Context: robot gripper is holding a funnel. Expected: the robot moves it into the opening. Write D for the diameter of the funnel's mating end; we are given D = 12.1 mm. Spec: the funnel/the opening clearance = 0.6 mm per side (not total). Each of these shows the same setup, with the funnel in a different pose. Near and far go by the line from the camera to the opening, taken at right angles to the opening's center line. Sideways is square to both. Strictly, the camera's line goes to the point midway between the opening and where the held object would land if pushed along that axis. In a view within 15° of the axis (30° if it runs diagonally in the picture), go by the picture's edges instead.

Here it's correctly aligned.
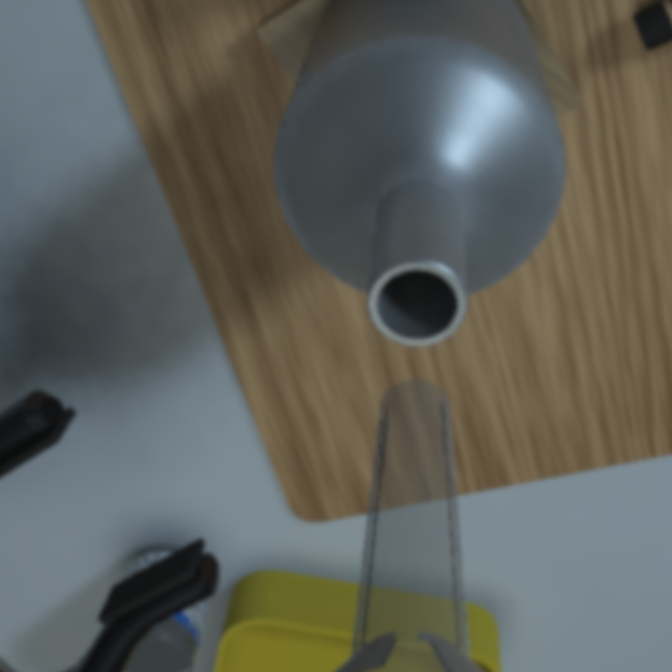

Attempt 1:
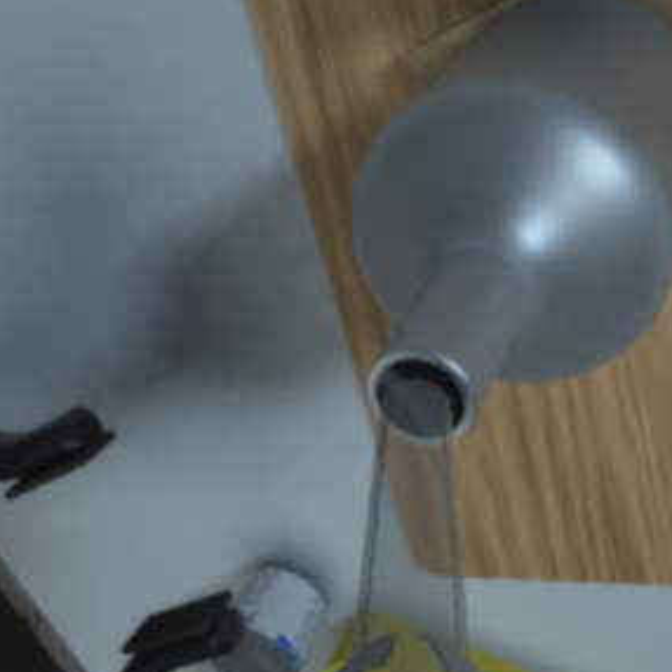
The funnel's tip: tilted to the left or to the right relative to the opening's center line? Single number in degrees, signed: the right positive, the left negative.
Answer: -16
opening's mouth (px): x=419, y=399
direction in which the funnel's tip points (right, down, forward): [0.00, -0.44, 0.90]

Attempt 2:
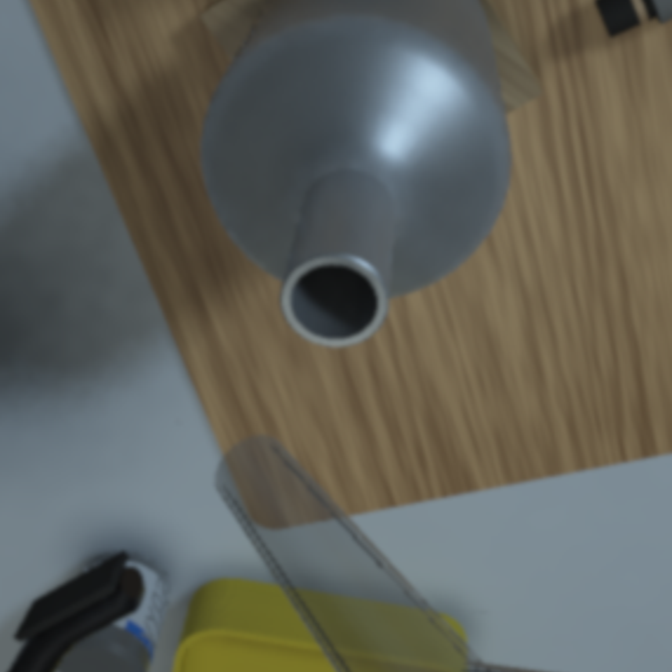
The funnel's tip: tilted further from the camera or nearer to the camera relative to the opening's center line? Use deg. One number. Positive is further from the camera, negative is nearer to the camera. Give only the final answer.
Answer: 9
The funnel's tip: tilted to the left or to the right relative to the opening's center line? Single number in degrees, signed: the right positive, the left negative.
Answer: -33
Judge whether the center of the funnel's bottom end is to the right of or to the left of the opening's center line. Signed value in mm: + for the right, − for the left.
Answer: -6.8
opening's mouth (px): x=334, y=302
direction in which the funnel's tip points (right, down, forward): [-0.56, -0.36, 0.75]

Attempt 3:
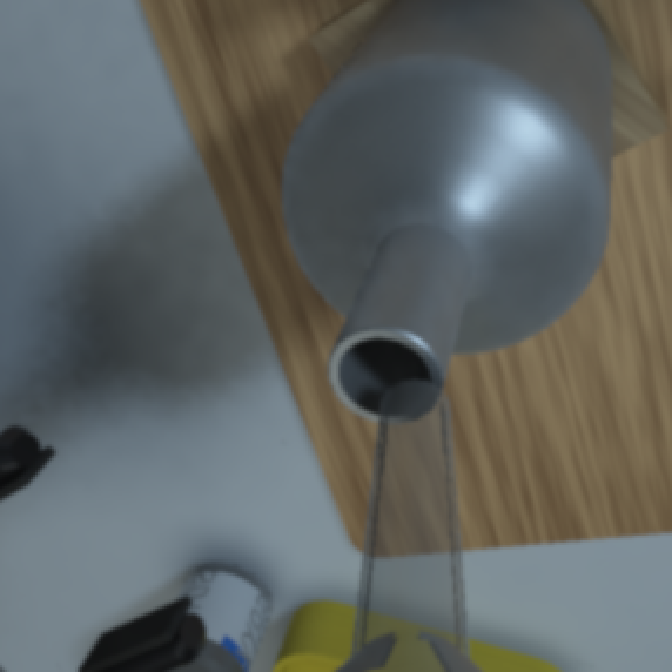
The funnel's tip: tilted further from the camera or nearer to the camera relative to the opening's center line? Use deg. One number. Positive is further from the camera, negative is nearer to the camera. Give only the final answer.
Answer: 3
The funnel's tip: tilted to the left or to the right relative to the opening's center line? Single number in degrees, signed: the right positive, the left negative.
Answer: -9
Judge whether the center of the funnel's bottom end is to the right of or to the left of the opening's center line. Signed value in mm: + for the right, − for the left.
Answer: 5.3
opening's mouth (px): x=384, y=378
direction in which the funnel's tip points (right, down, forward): [0.00, -0.44, 0.90]

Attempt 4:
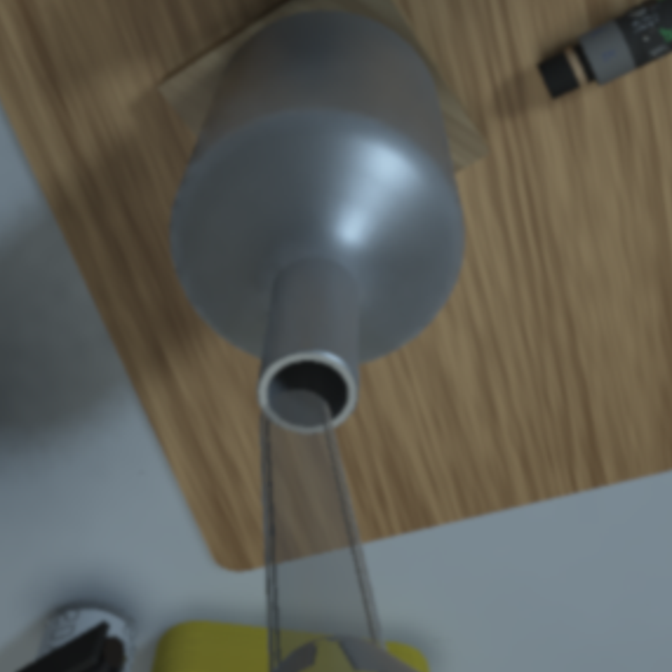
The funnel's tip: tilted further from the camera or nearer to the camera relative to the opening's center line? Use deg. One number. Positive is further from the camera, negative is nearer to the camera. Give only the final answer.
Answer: 1
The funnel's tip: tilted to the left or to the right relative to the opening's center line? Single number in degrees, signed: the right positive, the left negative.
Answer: -8
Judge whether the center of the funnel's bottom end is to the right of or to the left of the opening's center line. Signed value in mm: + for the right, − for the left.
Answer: -1.6
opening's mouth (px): x=307, y=394
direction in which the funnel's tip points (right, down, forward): [-0.20, -0.42, 0.89]

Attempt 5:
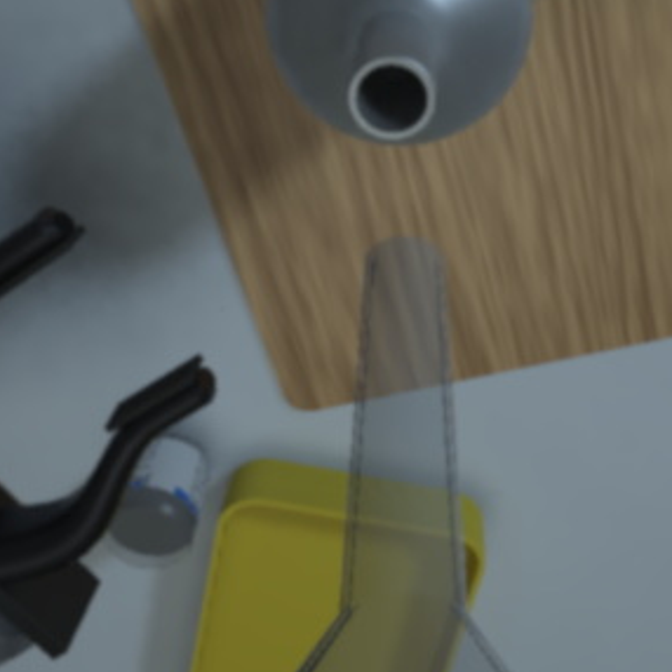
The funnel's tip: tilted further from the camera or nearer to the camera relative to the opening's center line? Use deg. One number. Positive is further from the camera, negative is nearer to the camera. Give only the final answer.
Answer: -22
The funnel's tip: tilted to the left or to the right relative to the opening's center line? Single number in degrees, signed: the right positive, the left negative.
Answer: -2
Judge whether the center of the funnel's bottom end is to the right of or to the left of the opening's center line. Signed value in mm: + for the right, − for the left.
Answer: 3.6
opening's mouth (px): x=391, y=99
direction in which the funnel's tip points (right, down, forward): [-0.01, -0.74, 0.67]

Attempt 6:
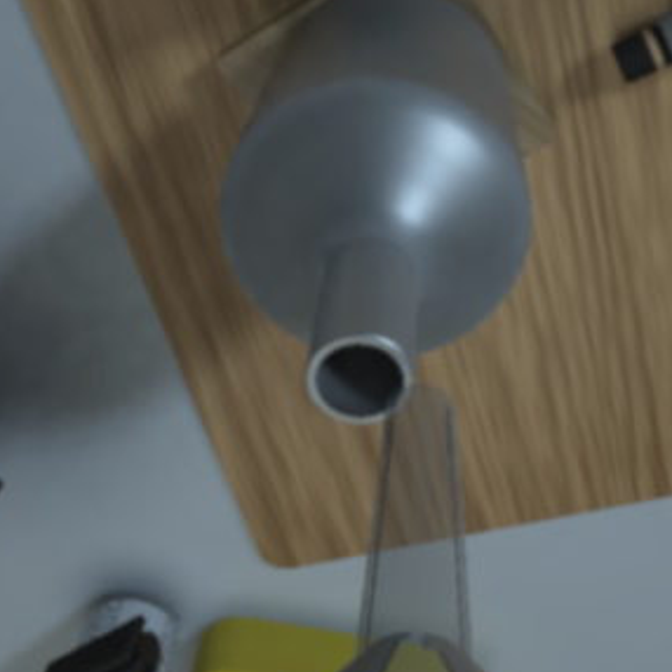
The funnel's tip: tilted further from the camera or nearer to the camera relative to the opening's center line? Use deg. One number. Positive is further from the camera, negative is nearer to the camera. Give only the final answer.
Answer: 0
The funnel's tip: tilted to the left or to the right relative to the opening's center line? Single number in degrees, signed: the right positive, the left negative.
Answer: 1
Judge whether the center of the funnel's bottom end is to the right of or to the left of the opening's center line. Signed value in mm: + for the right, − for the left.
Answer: 9.0
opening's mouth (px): x=359, y=381
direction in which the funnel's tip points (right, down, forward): [0.01, -0.43, 0.90]

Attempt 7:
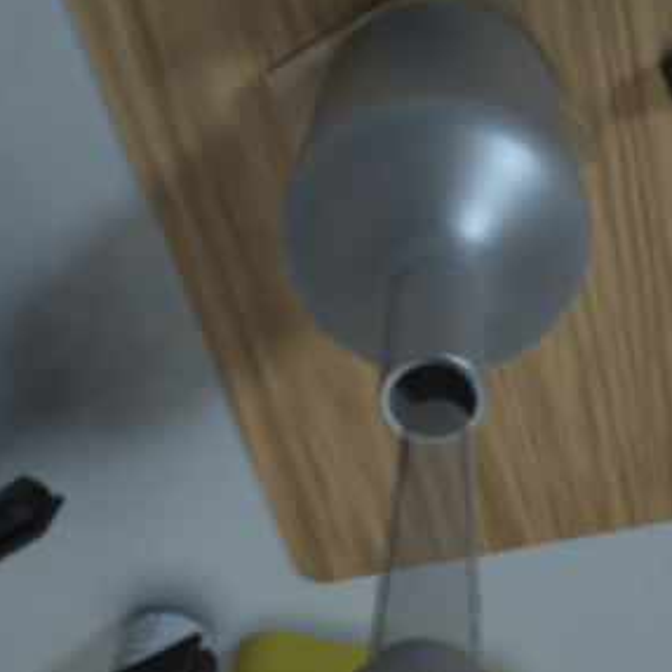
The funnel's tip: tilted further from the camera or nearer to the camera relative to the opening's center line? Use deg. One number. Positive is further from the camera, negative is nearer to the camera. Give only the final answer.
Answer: 2
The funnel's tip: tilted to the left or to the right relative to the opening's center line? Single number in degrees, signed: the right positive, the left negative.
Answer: 1
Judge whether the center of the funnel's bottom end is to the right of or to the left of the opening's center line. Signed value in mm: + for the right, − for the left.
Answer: 0.6
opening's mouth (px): x=433, y=401
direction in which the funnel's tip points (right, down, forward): [0.04, -0.39, 0.92]
